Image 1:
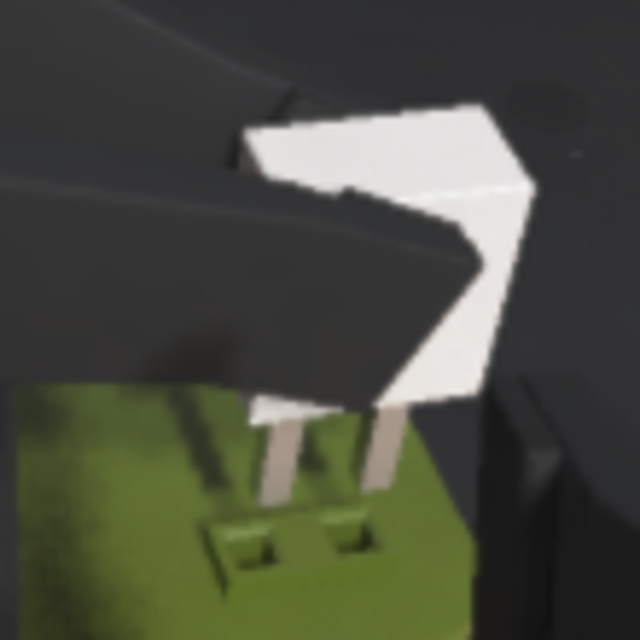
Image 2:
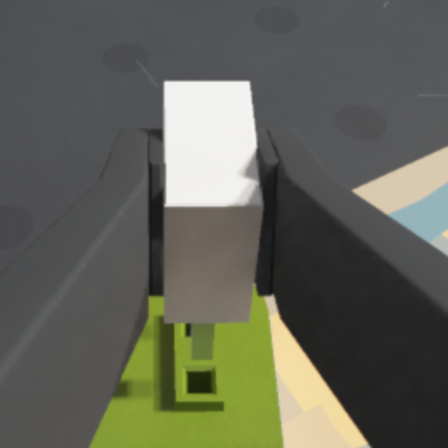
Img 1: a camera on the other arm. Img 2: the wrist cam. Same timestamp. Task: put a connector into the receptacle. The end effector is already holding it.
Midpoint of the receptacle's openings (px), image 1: (303, 540)
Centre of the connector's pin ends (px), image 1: (319, 485)
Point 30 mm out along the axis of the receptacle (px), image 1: (344, 346)
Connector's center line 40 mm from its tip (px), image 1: (378, 202)
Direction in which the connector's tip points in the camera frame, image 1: [-0.08, 0.70, 0.71]
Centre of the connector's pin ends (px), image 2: (200, 321)
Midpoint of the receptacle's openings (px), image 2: (198, 351)
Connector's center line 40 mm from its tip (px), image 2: (208, 165)
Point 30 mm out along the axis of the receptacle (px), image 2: (203, 249)
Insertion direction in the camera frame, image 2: [0.00, 0.70, 0.71]
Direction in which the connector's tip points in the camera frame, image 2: [0.00, 0.70, 0.71]
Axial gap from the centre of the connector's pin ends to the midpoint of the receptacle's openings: 9.0 mm
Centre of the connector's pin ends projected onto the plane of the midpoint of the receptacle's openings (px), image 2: (198, 349)
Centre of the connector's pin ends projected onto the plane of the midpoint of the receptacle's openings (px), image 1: (307, 540)
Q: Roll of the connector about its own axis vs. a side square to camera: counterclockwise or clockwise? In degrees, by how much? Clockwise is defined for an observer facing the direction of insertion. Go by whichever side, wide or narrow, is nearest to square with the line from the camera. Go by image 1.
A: Counterclockwise, 28 deg
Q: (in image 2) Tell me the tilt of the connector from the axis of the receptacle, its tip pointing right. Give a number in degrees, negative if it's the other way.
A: 0
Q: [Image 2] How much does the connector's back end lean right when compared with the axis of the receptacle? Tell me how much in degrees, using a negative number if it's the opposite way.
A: 0
